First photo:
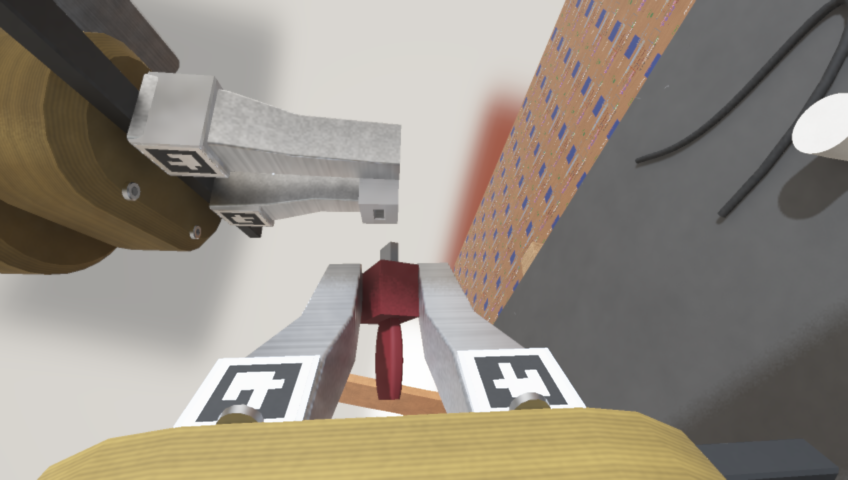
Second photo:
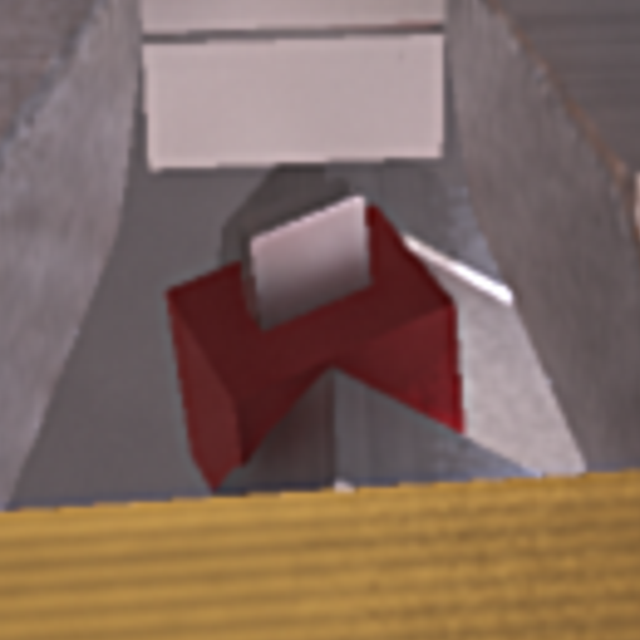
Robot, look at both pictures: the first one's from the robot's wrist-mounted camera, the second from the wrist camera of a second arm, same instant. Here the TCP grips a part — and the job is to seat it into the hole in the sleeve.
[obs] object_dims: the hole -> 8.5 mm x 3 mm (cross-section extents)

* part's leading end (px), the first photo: (388, 246)
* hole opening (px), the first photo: (379, 214)
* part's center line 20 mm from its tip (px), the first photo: (388, 309)
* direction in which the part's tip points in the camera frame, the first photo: [-0.03, -0.93, 0.37]
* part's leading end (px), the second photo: (298, 206)
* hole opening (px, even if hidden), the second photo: (296, 103)
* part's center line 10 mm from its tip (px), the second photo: (312, 321)
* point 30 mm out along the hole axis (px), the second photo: (301, 461)
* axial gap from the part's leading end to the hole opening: 10.6 mm
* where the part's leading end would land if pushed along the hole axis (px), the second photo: (296, 74)
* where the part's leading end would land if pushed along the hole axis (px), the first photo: (389, 214)

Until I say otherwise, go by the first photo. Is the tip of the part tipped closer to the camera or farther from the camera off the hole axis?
farther

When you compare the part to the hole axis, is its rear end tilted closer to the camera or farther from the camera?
closer

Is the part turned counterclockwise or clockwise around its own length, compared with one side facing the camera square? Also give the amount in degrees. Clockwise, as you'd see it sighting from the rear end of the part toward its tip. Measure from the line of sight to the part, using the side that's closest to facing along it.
24° clockwise

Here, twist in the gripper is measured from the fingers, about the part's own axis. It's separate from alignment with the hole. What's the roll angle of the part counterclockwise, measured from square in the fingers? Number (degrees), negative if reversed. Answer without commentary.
-24

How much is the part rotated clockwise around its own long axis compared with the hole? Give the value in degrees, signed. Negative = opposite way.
+24

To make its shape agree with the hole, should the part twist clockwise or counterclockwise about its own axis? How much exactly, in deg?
24° counterclockwise
